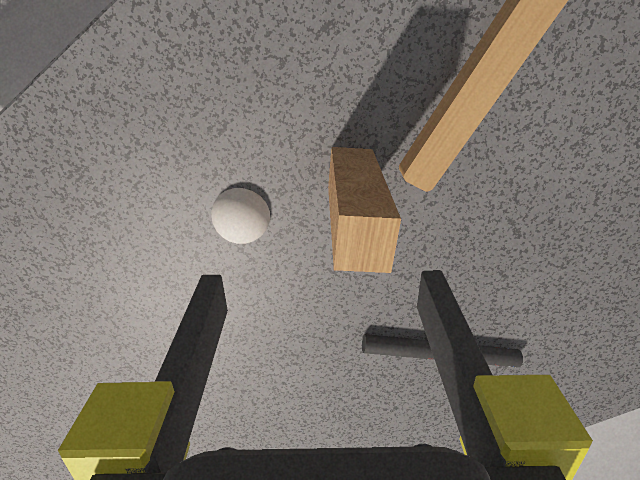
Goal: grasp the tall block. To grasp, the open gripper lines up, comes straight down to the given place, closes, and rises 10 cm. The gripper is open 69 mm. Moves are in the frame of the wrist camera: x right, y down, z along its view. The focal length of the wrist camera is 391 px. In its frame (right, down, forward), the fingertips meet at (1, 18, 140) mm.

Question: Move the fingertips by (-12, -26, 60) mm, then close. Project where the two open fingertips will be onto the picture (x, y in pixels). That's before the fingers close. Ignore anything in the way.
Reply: (229, 224) and (364, 222)

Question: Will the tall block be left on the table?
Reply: Yes.

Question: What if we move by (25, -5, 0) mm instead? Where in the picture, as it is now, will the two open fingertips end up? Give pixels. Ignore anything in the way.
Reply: (294, 278) and (486, 274)

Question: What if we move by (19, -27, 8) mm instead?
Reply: (282, 217) and (463, 213)

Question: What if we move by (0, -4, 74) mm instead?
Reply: (258, 266) and (384, 263)

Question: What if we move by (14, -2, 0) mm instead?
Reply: (265, 286) and (458, 282)

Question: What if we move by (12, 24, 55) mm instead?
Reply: (276, 326) and (414, 323)

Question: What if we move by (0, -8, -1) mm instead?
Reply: (225, 268) and (418, 264)
